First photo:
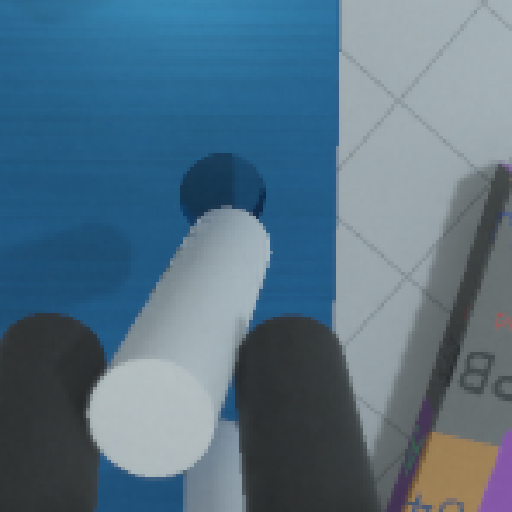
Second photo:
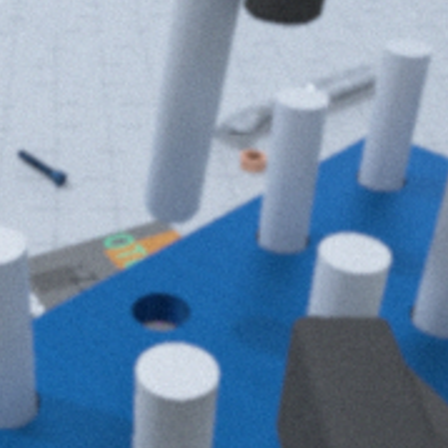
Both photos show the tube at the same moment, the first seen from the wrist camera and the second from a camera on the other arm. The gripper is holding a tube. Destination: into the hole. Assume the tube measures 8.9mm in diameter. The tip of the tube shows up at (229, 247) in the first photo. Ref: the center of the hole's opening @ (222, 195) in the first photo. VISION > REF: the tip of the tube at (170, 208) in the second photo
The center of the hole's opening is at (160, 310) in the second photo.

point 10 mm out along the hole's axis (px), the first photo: (225, 214)
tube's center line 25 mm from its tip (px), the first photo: (199, 312)
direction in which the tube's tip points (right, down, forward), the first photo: [0.10, -0.04, 0.99]
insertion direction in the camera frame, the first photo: [-0.04, -0.06, 1.00]
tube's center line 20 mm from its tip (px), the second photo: (189, 99)
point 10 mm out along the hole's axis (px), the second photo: (163, 263)
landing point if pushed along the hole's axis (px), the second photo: (165, 308)
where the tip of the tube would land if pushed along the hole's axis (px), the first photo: (222, 205)

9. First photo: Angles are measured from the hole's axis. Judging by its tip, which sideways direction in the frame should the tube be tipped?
Left

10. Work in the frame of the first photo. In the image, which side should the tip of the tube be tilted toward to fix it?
Left

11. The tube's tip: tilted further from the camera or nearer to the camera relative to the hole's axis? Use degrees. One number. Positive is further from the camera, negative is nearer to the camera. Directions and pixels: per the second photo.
6.1
